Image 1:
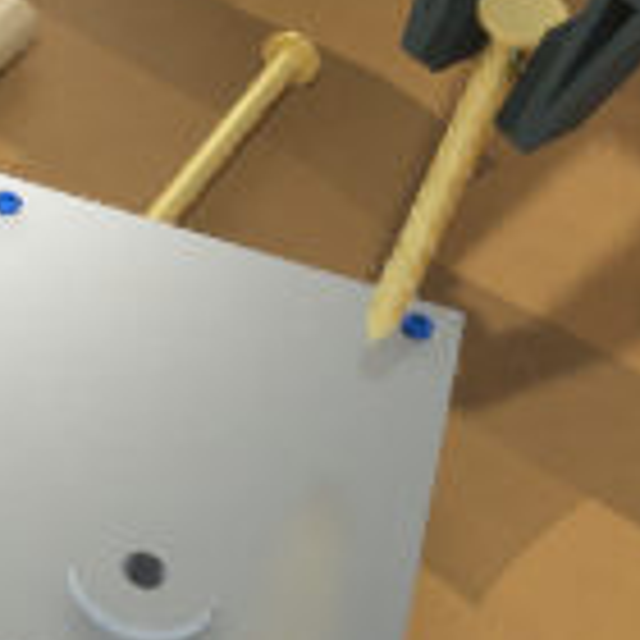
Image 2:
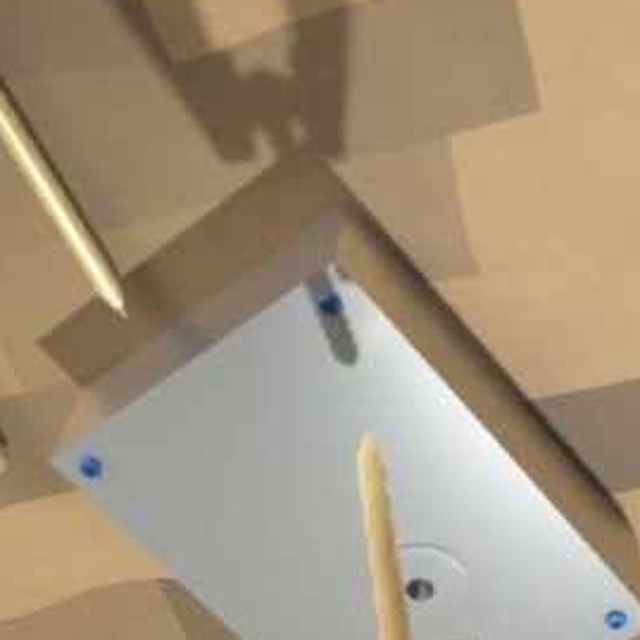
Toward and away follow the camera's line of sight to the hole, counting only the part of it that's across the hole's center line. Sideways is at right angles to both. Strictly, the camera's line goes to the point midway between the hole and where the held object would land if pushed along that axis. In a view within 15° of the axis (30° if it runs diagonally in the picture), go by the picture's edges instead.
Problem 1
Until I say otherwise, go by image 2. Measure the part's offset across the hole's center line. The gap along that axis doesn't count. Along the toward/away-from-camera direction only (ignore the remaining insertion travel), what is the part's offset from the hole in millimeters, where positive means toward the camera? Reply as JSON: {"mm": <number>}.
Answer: {"mm": 40.3}
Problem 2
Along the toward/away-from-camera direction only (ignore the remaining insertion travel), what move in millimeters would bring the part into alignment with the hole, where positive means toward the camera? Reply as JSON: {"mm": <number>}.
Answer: {"mm": -40.3}
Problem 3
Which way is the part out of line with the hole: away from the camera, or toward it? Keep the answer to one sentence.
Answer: It is out of line toward the camera.
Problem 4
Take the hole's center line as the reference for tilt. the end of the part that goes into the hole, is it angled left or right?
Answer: left
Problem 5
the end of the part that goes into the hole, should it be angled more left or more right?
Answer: right
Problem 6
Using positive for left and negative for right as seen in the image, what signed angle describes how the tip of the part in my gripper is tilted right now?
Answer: 8.5°
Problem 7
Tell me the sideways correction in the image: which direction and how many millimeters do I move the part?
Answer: Right, 10.3 mm
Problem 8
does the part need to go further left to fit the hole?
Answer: no
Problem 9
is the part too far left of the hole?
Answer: yes
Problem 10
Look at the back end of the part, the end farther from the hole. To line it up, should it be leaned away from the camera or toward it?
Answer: Toward it
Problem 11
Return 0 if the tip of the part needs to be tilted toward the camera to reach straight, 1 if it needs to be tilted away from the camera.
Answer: 1
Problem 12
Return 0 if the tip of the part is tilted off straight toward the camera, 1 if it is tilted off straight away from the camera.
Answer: 0
